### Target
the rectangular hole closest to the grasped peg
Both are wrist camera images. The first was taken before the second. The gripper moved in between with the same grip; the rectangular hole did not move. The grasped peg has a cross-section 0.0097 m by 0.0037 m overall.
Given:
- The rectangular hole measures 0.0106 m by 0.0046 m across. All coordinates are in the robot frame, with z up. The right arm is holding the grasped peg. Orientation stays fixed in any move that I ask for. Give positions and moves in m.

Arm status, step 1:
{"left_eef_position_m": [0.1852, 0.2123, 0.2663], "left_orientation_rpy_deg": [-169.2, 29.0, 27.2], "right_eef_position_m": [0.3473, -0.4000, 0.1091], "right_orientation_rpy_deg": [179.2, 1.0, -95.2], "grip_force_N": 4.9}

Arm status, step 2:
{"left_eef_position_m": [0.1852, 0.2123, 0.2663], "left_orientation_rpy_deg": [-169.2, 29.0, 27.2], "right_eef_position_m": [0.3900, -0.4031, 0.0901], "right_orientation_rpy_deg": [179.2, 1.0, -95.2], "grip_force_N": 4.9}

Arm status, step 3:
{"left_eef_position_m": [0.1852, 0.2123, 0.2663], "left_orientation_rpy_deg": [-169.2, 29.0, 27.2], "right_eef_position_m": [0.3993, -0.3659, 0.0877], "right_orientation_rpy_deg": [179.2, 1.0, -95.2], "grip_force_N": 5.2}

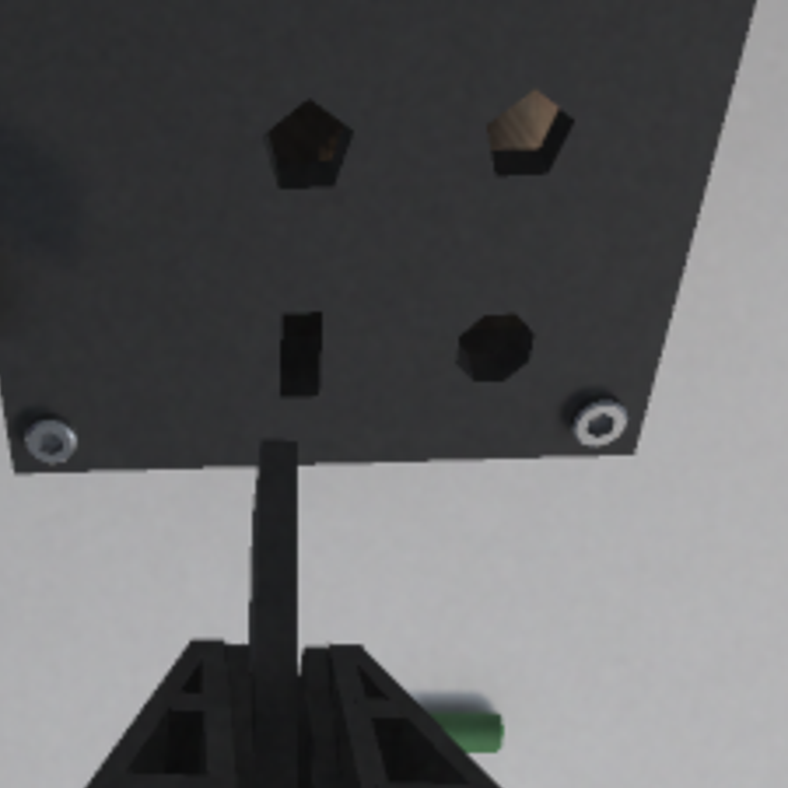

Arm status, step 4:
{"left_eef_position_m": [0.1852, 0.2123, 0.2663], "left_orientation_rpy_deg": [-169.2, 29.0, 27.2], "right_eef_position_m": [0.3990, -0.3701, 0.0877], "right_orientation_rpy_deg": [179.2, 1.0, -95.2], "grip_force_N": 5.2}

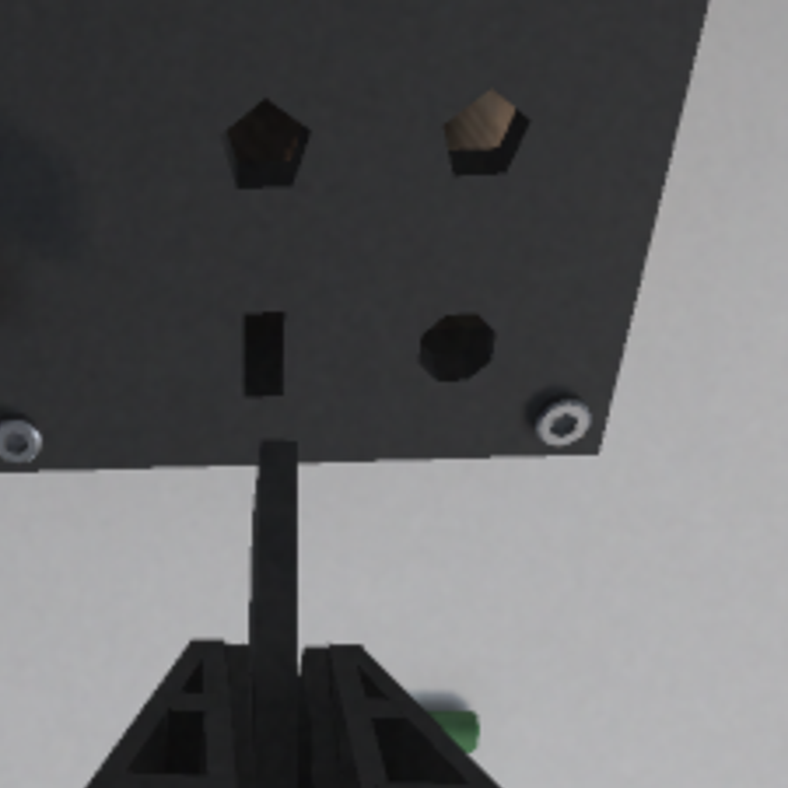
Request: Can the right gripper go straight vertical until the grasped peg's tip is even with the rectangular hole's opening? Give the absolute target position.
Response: [0.3990, -0.3701, 0.0640]
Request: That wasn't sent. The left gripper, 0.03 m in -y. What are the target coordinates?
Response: [0.1852, 0.1823, 0.2663]
